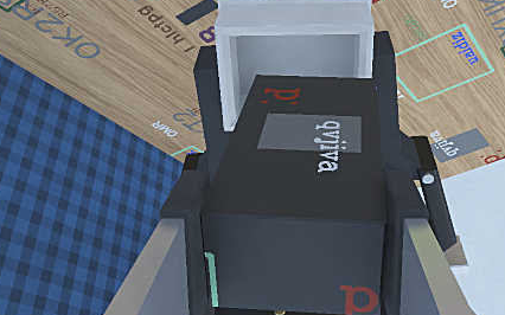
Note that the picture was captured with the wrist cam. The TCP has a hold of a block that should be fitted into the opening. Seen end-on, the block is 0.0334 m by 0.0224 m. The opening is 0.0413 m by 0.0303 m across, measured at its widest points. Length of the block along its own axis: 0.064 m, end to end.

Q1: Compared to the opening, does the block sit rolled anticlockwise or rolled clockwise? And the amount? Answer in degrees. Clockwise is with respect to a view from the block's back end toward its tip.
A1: 0°

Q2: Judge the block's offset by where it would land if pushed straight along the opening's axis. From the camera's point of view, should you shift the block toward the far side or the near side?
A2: The far side

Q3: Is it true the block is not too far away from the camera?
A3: Yes

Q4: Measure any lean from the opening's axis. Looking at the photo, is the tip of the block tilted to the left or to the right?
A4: To the right.

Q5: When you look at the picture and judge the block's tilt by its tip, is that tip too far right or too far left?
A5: The tip is too far right.

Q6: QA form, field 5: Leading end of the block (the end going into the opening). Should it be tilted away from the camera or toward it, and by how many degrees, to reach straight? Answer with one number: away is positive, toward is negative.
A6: -4°

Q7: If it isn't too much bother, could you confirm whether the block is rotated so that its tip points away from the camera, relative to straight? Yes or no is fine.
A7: Yes

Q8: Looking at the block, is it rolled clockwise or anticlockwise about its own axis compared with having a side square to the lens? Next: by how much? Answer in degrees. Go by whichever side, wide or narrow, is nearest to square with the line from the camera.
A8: anticlockwise, 7°

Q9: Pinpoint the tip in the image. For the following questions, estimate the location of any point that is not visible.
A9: [315, 111]

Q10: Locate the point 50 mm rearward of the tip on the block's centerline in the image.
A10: [299, 219]

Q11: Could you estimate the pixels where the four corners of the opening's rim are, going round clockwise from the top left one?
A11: [228, 38], [360, 36], [357, 119], [235, 121]

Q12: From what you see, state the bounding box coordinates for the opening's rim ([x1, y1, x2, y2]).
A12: [228, 36, 360, 121]

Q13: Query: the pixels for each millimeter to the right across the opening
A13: 3.1

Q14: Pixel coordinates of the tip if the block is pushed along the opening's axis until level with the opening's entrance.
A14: [313, 75]

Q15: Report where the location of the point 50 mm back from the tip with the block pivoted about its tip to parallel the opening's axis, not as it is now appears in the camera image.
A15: [321, 233]
